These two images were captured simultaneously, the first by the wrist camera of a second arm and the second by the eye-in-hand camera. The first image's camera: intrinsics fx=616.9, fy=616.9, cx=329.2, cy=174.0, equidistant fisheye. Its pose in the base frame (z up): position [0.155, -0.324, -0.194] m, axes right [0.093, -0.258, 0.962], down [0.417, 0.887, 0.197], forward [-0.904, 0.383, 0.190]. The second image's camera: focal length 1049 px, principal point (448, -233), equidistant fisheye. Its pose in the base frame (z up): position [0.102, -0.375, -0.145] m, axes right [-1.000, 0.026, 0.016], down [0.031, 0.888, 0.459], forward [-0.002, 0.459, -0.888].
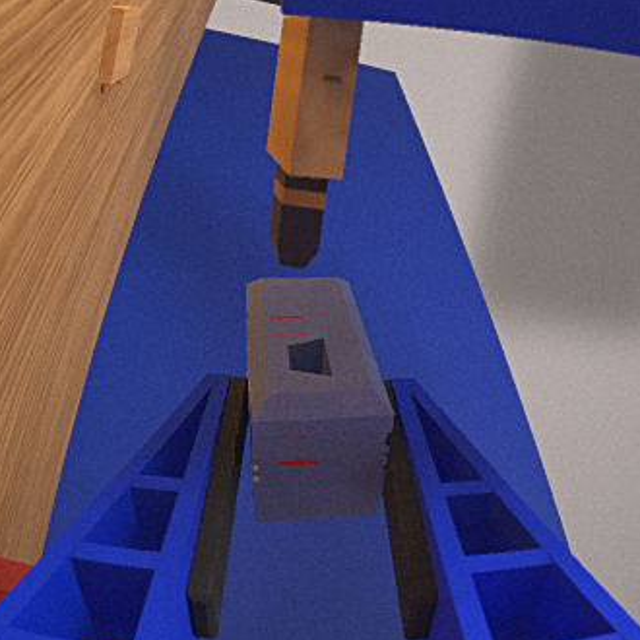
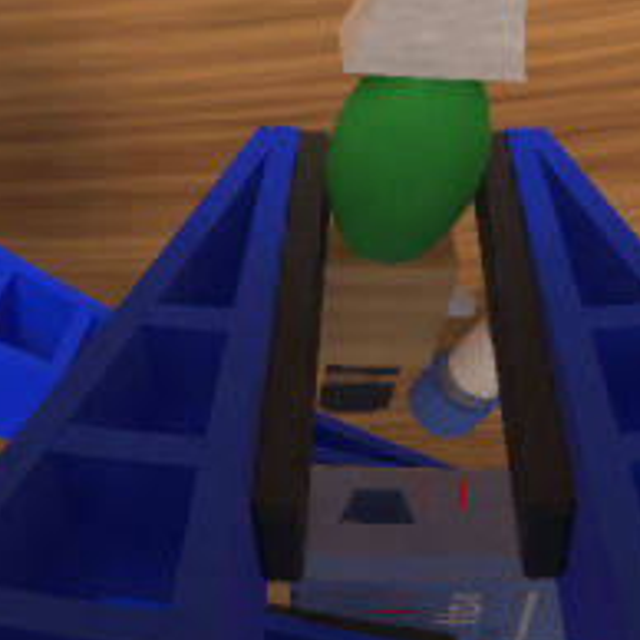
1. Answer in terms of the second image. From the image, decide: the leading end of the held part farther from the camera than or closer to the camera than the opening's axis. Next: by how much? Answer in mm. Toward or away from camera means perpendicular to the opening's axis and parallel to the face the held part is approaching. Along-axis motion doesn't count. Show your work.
The second image: tip at (348, 403), opening at (377, 506)
The first image: tip at (288, 261), opening at (308, 357)
Let g be the gap along the axis, d the offset away from the second image's camera, and s the offset to the right in the second image
s ≈ -2.8 mm
In the second image it looks 8.4 mm out along the axis: 0.56 g + 0.83 d + 0.02 s = 8.4
In the first image it looks 7.9 mm out along the axis: 0.81 g - 0.06 d + 0.58 s = 7.9
Solving: g = 11.9 mm, d = 2.1 mm
Answer: farther, 2.1 mm
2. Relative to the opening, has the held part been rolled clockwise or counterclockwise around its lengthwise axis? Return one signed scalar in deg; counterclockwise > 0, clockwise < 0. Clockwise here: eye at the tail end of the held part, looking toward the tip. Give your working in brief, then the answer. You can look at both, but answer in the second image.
Across its tip, its midline runs from (328, 403) to (368, 403)
Matched to the opening, that would run from (328, 401) to (368, 405)
So it's rolled about 7° counterclockwise
Answer: +7
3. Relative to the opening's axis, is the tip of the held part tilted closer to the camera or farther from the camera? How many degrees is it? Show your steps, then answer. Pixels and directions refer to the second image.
If it were straight, the held part would be seen about 39° from end-on
It's seen about 34° from end-on
Its tail end leans 39 - 34 = 5° closer to the camera, so its tip points farther from the camera
Answer: farther, 5°
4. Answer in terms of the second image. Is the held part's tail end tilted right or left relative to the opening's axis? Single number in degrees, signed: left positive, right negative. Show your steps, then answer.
Tip at (348, 403)
30 mm back along its center line: (411, 139)
If it were straight, that would be at (358, 105)
The difference has a component of 55.1 px right
At about 15.9 px/mm, that's 55.1 / 15.9 = 3.5 mm
Its tail end leans asin(3.5 / 30) = 7° that way, so its tip points left
Answer: -7
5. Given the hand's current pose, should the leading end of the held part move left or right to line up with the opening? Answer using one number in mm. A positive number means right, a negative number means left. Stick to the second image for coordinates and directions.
+2.8
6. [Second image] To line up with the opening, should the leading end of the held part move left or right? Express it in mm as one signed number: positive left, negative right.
-2.8
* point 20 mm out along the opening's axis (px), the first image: (317, 157)
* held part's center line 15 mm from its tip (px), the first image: (311, 80)
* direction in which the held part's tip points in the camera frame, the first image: [-0.13, 0.97, 0.19]
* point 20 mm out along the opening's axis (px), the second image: (386, 360)
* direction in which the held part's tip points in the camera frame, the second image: [-0.19, 0.91, 0.36]
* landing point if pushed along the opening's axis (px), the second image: (346, 484)
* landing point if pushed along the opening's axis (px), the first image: (286, 374)
